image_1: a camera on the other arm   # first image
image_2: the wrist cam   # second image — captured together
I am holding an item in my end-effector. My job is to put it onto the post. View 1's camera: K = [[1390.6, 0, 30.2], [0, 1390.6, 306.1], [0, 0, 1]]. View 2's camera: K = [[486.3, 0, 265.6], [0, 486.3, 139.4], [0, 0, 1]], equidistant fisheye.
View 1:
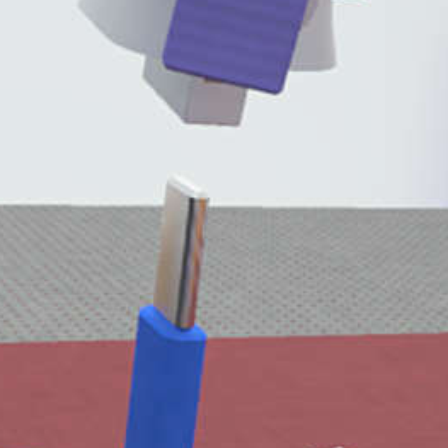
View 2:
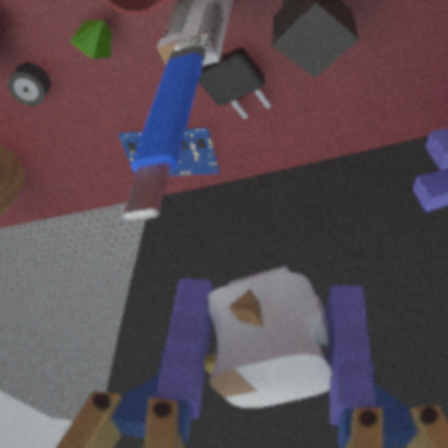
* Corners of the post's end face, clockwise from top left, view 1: [171, 175], [181, 175], [206, 192], [195, 191]

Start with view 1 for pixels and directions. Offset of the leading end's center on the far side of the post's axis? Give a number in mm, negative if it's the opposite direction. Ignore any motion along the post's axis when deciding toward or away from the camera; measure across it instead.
-41.7

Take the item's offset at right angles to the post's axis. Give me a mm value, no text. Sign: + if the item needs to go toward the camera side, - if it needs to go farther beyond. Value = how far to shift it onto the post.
-41.7

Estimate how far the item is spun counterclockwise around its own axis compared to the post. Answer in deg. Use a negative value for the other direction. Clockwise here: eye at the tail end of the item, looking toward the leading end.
1
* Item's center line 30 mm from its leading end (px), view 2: [272, 368]
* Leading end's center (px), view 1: [188, 102]
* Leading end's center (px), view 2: [261, 280]
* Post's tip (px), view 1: [188, 183]
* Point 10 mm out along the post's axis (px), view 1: [195, 123]

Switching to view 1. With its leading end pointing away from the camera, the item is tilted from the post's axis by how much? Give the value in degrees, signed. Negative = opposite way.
9

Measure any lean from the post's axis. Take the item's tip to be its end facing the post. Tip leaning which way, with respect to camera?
Away from the camera.
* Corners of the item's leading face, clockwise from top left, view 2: [228, 281], [286, 265], [293, 279], [237, 294]
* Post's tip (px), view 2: [140, 217]
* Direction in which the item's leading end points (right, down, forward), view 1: [-0.14, 0.89, 0.44]
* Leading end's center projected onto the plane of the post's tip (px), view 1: [173, 243]

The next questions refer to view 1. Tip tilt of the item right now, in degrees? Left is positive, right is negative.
+5°

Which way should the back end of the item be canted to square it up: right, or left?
It should be canted left.

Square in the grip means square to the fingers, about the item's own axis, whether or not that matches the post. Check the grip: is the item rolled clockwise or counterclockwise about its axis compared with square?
Counterclockwise
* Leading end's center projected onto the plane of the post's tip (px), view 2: [264, 230]
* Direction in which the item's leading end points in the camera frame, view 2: [-0.11, -0.62, 0.78]
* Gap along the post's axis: 19.3 mm

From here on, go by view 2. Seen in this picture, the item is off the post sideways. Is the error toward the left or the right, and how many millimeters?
Toward the right, 41.6 mm
